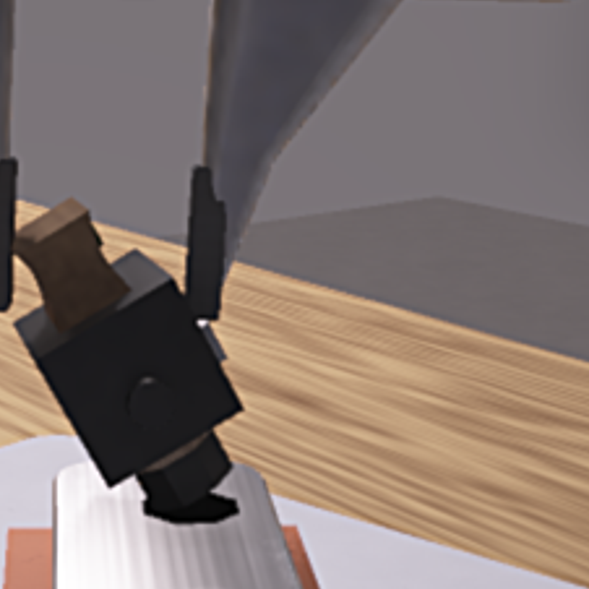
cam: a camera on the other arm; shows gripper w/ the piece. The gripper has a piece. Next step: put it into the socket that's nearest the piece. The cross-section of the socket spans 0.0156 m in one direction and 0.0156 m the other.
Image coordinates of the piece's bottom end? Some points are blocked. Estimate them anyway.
(191, 485)

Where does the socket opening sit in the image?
(190, 507)

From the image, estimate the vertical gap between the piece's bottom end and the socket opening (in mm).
4

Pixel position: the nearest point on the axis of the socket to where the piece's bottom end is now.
(190, 485)

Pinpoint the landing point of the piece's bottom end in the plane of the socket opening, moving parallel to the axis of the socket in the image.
(191, 507)

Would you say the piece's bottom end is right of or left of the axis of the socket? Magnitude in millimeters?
0 mm

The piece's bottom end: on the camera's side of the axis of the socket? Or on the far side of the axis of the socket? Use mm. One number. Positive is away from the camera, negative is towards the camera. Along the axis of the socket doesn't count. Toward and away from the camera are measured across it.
0

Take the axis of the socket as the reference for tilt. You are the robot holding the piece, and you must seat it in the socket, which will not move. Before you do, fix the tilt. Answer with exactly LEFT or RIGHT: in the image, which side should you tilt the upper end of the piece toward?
RIGHT

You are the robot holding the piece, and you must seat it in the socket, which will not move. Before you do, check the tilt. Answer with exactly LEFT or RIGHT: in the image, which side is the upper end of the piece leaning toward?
LEFT

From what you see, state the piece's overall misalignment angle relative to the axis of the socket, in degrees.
29

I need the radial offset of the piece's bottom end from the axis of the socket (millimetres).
0
